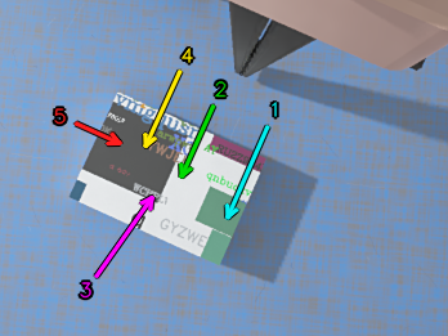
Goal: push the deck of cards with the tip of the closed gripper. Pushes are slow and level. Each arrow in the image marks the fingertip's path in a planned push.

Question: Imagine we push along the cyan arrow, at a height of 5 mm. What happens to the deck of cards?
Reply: It slides, and turns clockwise by about 35° (seen from above).
